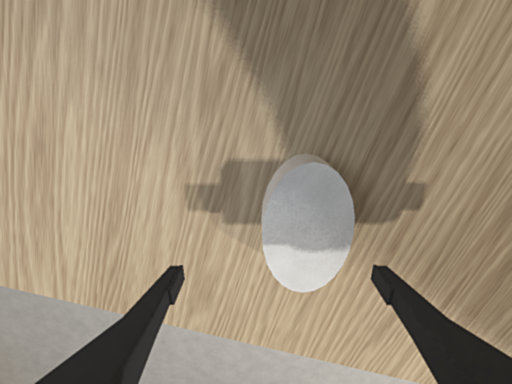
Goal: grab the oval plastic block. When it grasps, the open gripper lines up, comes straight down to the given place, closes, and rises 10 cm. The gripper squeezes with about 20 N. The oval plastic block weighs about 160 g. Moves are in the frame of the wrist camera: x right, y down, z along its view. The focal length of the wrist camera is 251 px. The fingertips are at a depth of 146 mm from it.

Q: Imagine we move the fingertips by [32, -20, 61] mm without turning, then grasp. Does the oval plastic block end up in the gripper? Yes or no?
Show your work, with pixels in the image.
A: Open fingertips: [244, 223] and [376, 223]
Their height above the table: 12 mm
Way in: clear.
The fingers overlap it by 18 mm from their tips.
Width at the pads: 69 mm
Once gripped, the pads press on it head-on.
Weight: about 160 g
Center of mass: [304, 224], 1 mm horizontally from the middle of where it's gripped
The pads can hold that.
Answer: Yes
